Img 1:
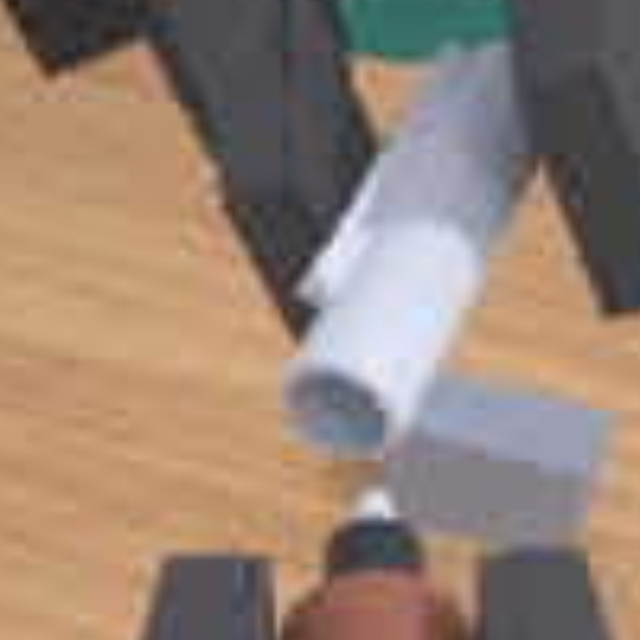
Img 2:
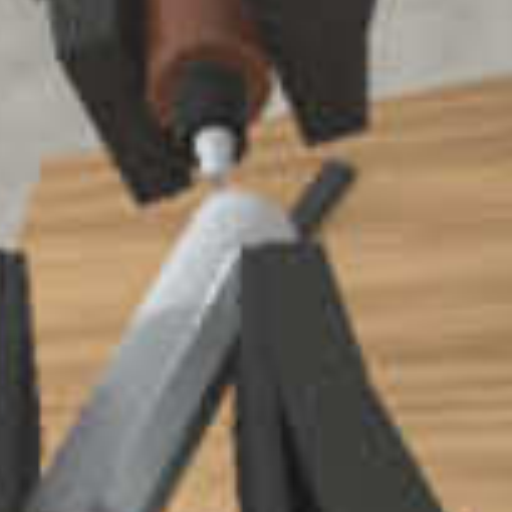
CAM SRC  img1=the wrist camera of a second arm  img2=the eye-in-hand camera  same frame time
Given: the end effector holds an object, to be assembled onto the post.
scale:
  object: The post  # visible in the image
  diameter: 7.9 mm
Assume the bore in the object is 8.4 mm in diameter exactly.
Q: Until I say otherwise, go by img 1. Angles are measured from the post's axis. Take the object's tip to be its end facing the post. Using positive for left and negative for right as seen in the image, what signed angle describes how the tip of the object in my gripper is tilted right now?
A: 21.8°
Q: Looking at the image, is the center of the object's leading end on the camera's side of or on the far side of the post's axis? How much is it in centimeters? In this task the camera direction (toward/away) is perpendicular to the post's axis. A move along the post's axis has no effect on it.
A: camera's side, 0.05 cm
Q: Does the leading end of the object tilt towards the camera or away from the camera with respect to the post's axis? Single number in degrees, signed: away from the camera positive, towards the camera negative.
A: +9.1
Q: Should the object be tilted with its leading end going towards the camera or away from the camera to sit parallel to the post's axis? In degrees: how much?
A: towards, 9.1°
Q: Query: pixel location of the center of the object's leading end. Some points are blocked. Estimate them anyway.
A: (337, 414)
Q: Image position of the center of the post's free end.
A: (373, 502)
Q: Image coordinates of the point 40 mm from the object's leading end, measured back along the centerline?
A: (506, 105)
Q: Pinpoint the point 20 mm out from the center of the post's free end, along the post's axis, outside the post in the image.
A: (370, 345)
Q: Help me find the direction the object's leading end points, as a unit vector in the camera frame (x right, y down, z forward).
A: [-0.36, 0.77, -0.53]
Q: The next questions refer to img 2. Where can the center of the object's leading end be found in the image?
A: (247, 233)
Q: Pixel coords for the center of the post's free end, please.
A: (217, 179)
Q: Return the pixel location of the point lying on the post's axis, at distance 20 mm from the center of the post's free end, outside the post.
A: (228, 318)
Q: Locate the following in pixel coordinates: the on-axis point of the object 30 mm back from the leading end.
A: (124, 456)
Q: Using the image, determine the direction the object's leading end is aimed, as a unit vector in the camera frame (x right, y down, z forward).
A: [0.41, -0.67, 0.62]
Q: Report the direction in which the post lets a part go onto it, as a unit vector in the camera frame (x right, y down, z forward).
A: [0.01, -0.72, 0.70]
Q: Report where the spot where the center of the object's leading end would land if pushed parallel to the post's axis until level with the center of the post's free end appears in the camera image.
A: (240, 166)
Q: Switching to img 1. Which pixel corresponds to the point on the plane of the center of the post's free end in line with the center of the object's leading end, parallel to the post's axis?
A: (336, 497)
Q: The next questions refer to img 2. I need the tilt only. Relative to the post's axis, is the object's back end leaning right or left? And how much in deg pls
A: left, 23.5°
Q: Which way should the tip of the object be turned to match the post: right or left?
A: Left
